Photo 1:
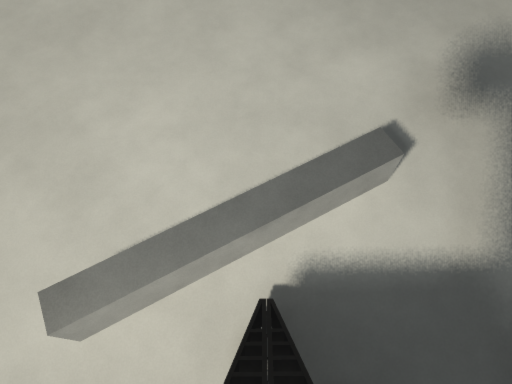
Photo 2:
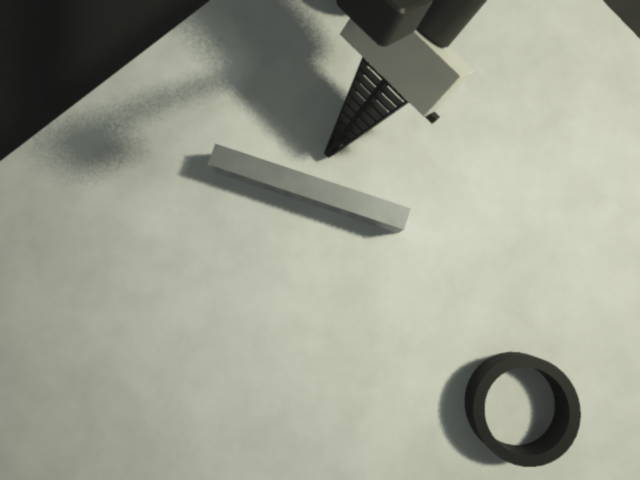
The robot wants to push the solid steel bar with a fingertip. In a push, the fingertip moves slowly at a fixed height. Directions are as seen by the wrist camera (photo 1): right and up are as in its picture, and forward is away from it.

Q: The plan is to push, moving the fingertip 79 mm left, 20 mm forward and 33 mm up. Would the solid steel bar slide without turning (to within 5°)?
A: No

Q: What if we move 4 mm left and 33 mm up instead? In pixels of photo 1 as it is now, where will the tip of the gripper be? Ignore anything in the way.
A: (258, 244)

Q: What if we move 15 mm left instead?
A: (236, 309)
